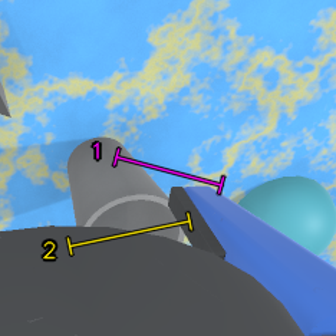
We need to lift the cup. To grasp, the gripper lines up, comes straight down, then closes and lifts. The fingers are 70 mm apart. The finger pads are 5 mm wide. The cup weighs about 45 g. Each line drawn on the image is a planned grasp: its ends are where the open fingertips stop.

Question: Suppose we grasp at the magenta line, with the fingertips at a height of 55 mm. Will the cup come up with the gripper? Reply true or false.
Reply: false
